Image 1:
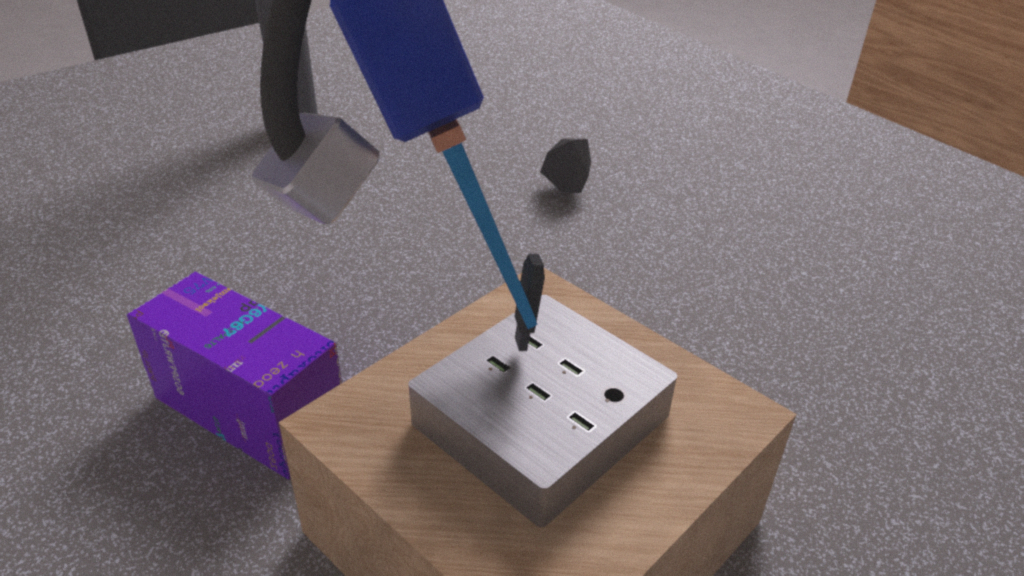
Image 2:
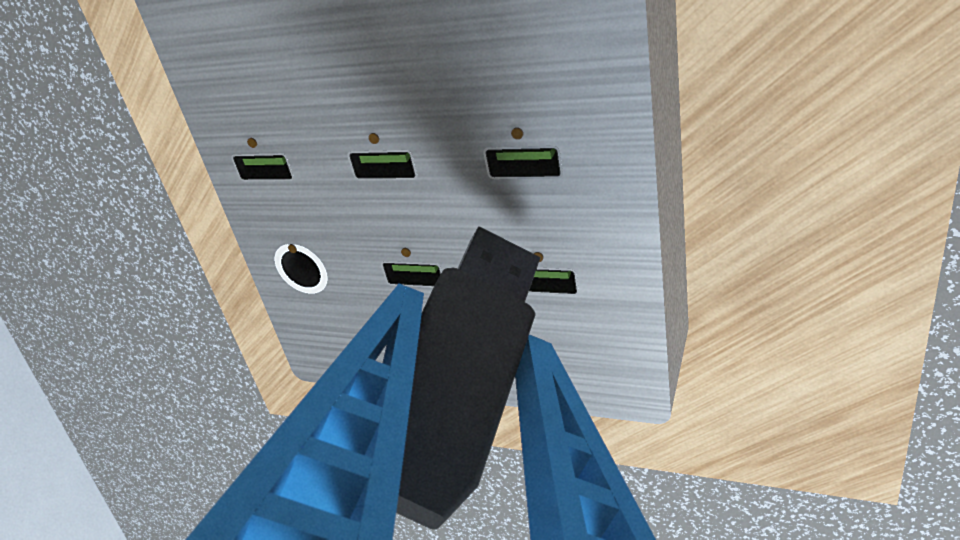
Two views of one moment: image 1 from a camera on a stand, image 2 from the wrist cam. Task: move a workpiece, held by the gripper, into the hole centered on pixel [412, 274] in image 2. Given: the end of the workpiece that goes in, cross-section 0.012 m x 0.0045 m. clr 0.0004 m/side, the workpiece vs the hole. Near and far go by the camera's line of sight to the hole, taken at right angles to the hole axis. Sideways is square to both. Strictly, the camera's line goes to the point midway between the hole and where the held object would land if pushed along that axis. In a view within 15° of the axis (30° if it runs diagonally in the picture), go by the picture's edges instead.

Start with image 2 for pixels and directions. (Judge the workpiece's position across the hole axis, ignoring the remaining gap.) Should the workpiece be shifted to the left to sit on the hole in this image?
Yes
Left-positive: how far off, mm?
-11.7 mm
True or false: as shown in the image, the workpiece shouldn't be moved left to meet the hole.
False
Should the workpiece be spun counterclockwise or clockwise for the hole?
Counterclockwise
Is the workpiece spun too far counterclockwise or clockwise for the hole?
Clockwise
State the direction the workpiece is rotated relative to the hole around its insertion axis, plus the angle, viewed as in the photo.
clockwise, 36°
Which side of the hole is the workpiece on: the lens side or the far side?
the lens side
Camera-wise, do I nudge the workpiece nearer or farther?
farther
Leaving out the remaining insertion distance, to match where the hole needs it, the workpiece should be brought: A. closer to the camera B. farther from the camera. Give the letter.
B
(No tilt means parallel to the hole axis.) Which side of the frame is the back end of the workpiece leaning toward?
Right
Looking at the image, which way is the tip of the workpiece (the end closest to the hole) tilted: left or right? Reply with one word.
left
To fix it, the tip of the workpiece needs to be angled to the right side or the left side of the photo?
It needs to be angled to the right side.
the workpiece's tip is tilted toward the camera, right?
yes
